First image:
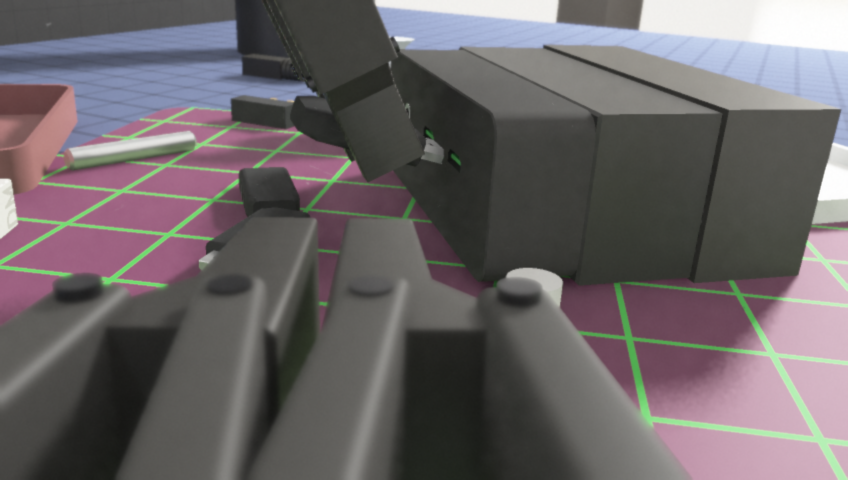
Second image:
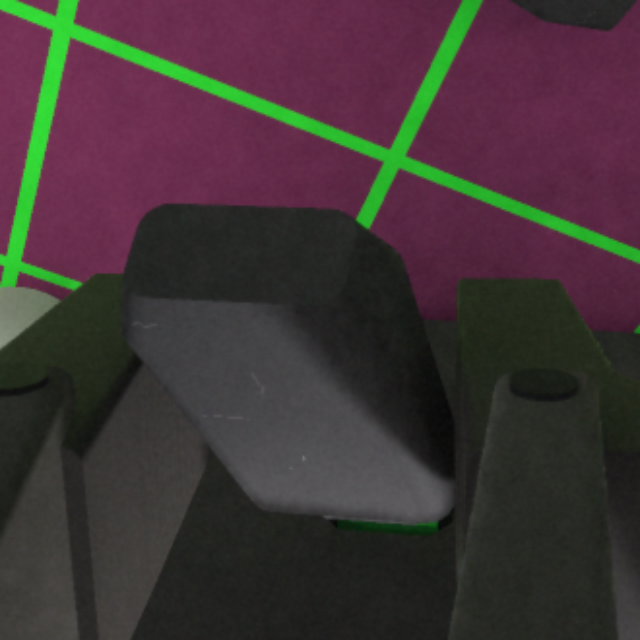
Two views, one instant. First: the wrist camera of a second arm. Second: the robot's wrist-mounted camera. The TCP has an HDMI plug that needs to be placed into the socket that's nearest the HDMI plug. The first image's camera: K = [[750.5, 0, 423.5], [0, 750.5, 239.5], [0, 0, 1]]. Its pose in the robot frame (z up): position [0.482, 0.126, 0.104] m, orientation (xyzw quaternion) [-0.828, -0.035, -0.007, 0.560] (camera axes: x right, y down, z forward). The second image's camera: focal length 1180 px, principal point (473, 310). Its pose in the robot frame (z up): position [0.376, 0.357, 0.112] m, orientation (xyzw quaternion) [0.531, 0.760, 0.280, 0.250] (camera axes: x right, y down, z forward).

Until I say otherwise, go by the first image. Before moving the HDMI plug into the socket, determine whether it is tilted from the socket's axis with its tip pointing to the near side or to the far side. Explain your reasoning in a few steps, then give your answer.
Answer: If it were straight, the HDMI plug would be seen about 74° from end-on
It's seen about 64° from end-on
Its tail end leans 74 - 64 = 10° to the near side, so its tip points to the far side
Final answer: Far side
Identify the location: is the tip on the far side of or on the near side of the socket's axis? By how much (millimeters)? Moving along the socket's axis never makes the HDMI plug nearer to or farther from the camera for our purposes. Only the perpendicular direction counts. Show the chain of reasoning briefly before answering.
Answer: The first image: tip at (436, 150), socket at (454, 159)
The second image: tip at (373, 502), socket at (387, 513)
Let g be the gap along the axis, d the offset away from the first image's camera, and s the offset downward in the first image
s ≈ -3.2 mm
In the first image it looks 5.9 mm out along the axis: 0.95 g + 0.3 d = 5.9
In the second image it looks -1.3 mm across the axis (right is positive): 1.0 d - 0.09 s = -1.3
Solving: g = 6.7 mm, d = -1.6 mm
Final answer: 1.6 mm to the near side
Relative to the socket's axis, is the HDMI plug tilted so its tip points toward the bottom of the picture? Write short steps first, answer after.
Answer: Tip at (436, 150)
30 mm back along its center line: (355, 128)
If it were straight, that would be at (348, 152)
The difference has a component of 23.5 px toward the top of the picture
At about 3.11 px/mm, that's 23.5 / 3.11 = 7.6 mm
Its tail end leans asin(7.6 / 30) = 15° that way, so its tip points toward the bottom of the picture
Final answer: Yes
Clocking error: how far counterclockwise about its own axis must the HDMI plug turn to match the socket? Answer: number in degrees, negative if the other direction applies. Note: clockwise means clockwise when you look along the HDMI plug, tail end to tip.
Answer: +3
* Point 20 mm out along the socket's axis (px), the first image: (397, 161)
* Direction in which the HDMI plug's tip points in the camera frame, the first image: [0.88, 0.18, 0.44]
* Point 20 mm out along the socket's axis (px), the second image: (378, 393)
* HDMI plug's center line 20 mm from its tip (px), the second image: (332, 425)
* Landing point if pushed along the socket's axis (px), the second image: (376, 539)
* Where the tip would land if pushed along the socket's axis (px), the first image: (455, 150)
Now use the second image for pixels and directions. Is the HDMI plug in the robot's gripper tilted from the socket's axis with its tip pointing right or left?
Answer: Right
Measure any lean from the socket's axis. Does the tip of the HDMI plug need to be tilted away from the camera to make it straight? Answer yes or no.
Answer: no
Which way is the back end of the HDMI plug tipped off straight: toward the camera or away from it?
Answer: The back end is tipped toward the camera.
